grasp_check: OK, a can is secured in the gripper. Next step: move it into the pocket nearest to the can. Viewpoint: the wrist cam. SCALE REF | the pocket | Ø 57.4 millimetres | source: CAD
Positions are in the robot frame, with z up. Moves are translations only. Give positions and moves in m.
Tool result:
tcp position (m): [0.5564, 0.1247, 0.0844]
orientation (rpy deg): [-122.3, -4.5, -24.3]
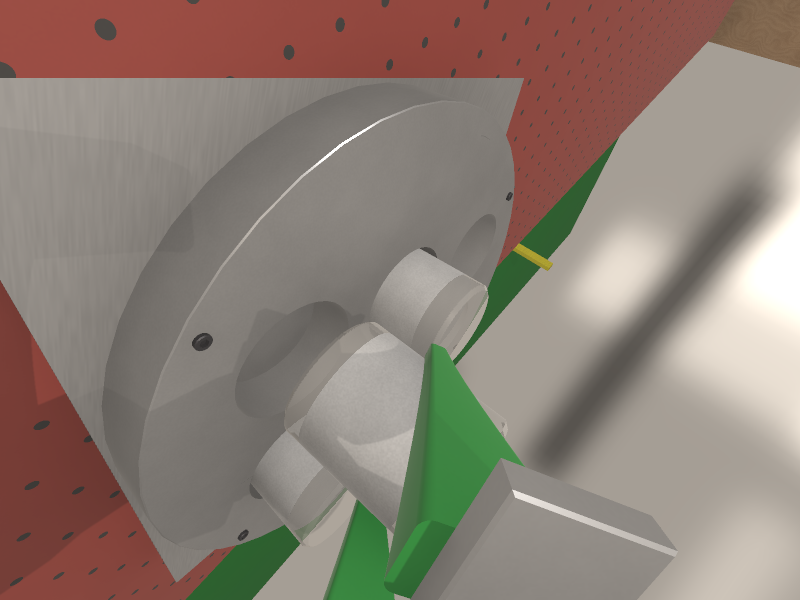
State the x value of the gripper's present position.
0.5564
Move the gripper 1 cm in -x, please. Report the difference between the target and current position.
[-0.0100, 0.0000, 0.0000]
